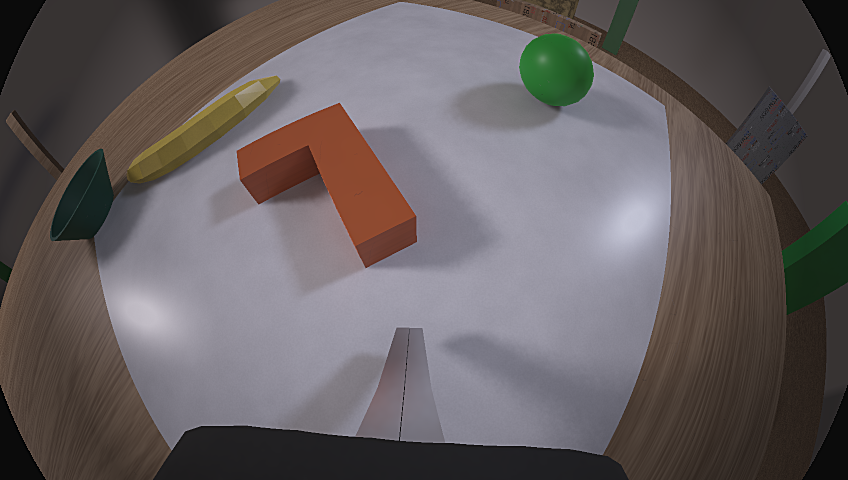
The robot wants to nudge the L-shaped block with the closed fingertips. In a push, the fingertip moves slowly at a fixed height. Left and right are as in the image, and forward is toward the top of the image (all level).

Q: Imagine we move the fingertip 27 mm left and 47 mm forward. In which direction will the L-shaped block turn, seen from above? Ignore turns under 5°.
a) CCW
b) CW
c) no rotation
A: c

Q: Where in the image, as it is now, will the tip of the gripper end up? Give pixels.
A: (351, 223)

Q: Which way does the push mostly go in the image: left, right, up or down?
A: up

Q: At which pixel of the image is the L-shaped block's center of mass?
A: (324, 168)

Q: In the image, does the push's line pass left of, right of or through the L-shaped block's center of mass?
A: Through it

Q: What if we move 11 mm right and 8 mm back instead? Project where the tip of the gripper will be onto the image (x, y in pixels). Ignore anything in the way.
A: (440, 356)
